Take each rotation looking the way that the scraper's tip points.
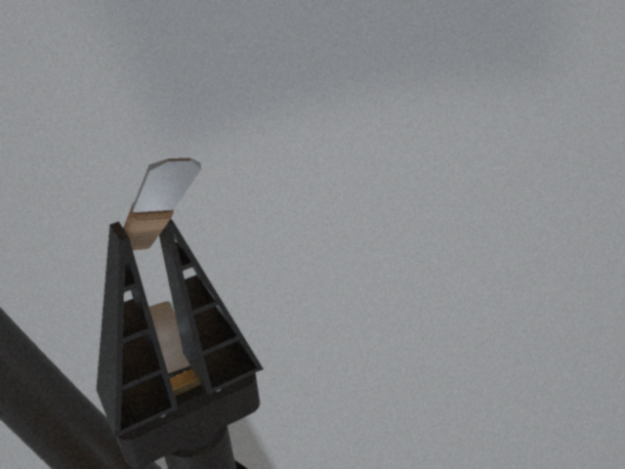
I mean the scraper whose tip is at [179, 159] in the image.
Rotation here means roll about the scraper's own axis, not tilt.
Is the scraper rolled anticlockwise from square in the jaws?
yes
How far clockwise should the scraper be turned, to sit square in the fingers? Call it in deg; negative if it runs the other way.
15
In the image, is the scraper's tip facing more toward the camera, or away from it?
toward
